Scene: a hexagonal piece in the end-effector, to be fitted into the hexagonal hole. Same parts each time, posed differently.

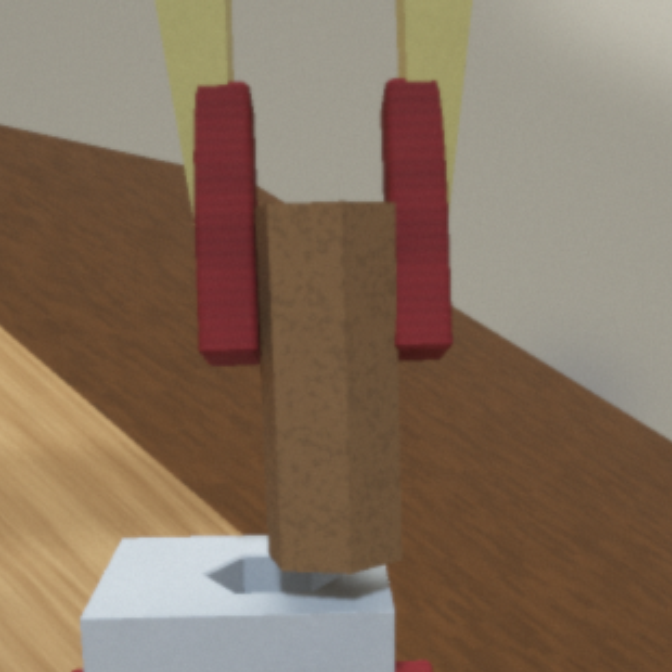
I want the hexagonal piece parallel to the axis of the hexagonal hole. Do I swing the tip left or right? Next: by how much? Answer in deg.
left, 1°

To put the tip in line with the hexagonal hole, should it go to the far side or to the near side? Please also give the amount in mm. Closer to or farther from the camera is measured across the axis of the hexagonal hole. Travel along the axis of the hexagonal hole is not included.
far side, 6.5 mm

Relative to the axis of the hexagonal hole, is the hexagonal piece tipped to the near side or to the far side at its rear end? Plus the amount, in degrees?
far side, 4°

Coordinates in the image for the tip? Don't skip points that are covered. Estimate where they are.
(334, 557)

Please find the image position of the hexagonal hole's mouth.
(275, 572)

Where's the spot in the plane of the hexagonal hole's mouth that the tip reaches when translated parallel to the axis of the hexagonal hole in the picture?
(334, 587)

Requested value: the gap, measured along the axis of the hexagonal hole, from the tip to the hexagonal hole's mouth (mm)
3.7 mm

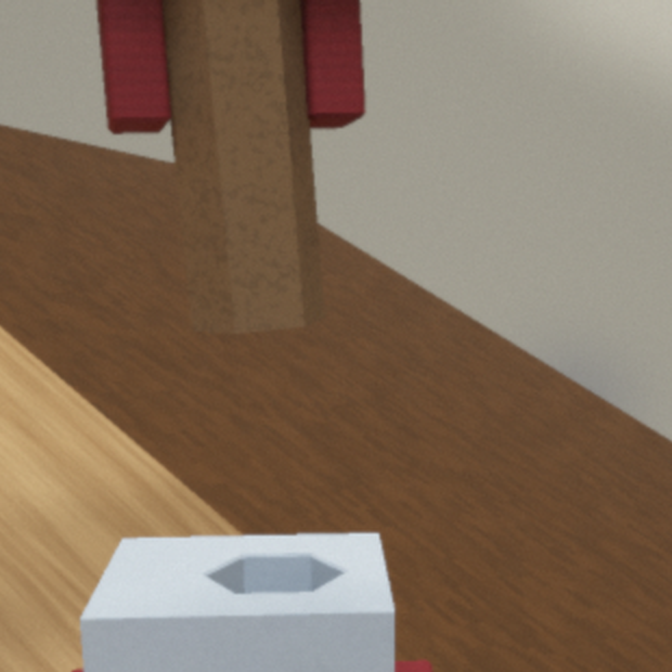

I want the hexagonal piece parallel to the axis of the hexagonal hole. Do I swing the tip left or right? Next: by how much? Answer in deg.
left, 3°

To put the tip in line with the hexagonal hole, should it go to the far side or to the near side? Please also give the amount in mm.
near side, 6.2 mm

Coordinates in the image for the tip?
(259, 324)

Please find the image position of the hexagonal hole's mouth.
(275, 572)

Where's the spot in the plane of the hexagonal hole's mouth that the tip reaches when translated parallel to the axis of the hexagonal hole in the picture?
(266, 557)

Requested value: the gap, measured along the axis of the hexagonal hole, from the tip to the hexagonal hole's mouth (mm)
29.5 mm

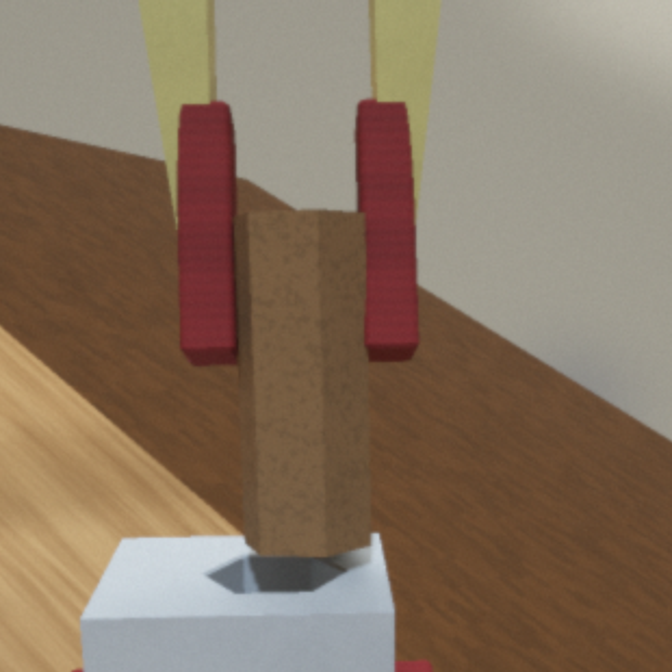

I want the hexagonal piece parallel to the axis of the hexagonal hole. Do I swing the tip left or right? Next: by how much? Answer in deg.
0°

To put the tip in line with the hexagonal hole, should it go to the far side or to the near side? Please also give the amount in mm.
near side, 2.7 mm

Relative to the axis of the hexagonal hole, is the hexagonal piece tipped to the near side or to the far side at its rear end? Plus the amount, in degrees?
far side, 6°

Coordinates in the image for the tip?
(307, 544)

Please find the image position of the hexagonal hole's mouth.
(275, 572)

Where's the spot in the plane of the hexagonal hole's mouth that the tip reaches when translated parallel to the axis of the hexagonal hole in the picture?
(307, 564)

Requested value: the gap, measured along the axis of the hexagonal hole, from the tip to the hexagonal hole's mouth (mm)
2.6 mm

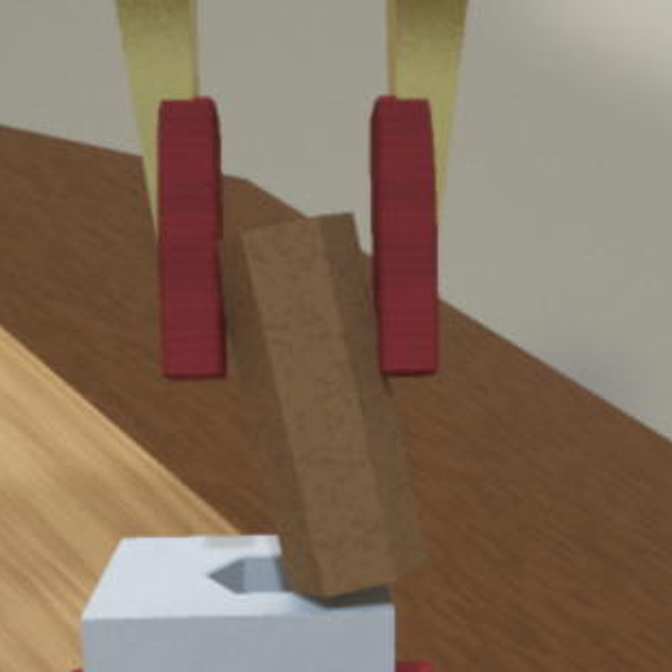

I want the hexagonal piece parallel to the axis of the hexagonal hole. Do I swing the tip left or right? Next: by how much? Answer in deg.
left, 12°

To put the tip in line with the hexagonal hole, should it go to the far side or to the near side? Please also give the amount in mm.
far side, 8.5 mm

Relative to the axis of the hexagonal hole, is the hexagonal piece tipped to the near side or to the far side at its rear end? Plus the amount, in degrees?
far side, 5°

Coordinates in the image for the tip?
(358, 574)

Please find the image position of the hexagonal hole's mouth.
(275, 572)

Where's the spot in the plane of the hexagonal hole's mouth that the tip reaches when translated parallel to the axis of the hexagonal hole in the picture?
(358, 592)

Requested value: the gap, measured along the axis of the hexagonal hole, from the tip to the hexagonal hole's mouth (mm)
2.2 mm

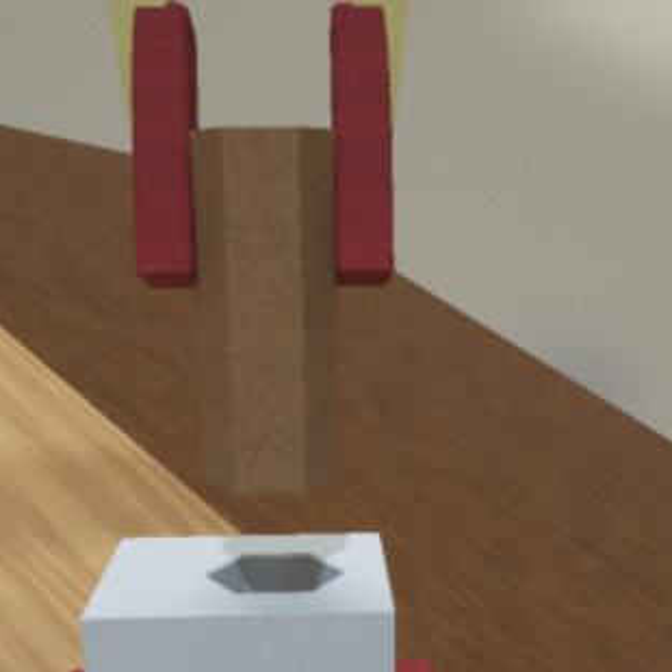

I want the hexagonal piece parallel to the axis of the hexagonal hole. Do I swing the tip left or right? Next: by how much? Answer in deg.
0°

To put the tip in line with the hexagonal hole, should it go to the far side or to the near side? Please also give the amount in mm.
0.0 mm

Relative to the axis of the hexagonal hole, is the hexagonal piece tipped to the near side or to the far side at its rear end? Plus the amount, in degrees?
0°

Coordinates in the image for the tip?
(272, 478)

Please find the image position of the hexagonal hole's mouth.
(275, 572)

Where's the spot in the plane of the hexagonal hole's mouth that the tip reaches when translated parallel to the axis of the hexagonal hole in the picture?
(275, 572)

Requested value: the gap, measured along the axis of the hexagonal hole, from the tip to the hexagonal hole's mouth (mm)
11.7 mm

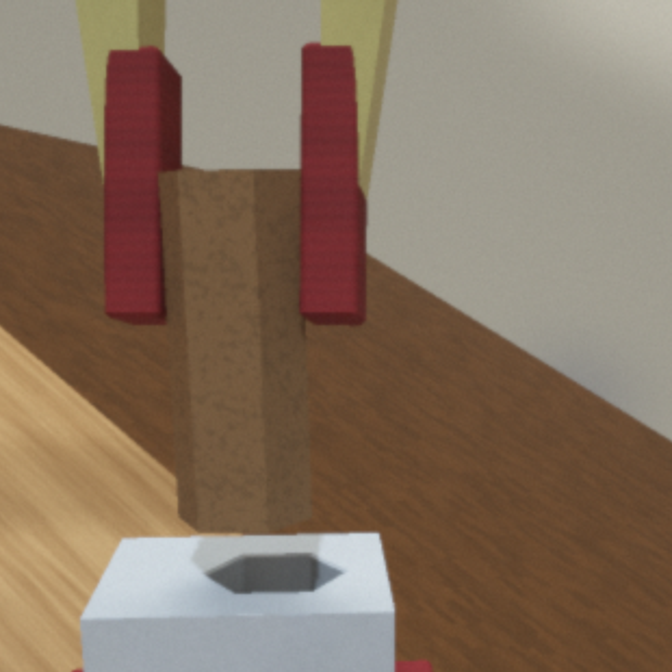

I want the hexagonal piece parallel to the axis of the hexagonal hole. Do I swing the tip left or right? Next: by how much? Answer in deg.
left, 1°

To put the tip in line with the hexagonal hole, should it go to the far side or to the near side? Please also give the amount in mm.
far side, 1.0 mm

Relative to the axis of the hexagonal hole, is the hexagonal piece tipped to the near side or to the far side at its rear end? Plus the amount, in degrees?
far side, 1°

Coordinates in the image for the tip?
(244, 517)

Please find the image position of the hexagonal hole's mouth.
(275, 572)

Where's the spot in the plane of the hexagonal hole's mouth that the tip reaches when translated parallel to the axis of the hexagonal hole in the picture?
(247, 575)

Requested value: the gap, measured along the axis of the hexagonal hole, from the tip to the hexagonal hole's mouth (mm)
7.3 mm

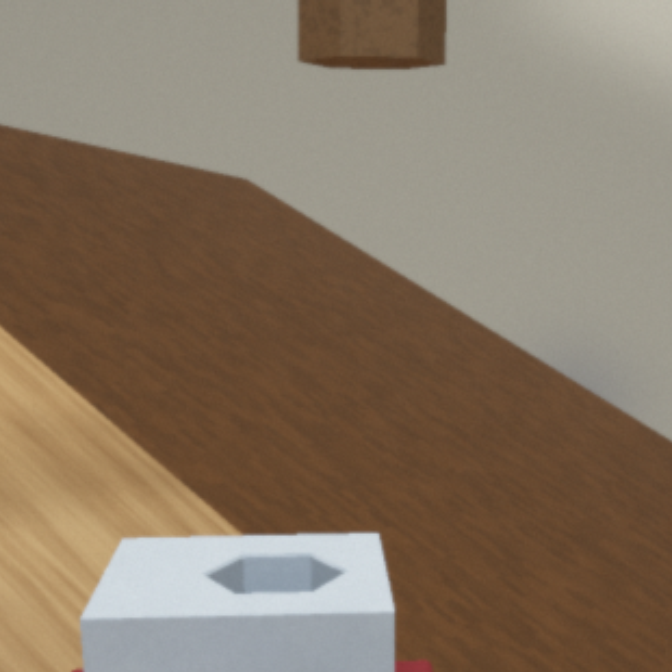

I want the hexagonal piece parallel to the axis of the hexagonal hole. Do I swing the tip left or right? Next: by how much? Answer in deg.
right, 1°

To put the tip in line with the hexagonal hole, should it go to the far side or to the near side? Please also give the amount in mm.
near side, 0.5 mm

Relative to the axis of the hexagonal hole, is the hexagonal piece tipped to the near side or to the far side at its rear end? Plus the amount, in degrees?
0°

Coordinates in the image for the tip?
(372, 63)

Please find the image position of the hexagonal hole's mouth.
(275, 572)

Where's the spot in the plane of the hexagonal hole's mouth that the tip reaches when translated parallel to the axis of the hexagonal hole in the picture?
(375, 569)

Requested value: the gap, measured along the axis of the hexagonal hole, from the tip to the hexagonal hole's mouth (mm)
58.6 mm

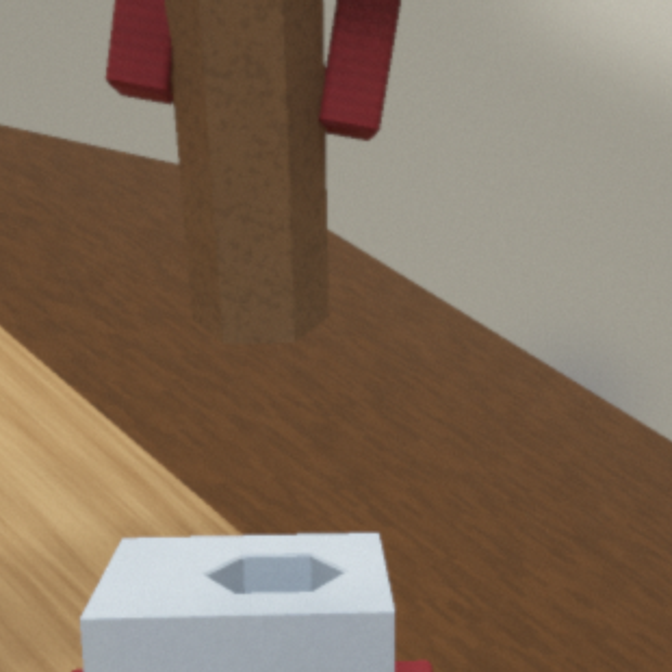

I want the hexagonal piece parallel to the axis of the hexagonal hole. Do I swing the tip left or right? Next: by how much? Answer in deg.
left, 1°

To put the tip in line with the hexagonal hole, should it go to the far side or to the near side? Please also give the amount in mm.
near side, 4.2 mm

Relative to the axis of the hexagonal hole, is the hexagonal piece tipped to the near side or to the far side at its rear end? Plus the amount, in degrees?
near side, 18°

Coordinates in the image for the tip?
(260, 317)

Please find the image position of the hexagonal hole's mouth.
(275, 572)

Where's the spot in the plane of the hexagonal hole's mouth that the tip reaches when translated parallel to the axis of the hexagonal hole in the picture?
(268, 562)

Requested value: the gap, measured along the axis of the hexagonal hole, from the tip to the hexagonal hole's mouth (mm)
30.5 mm
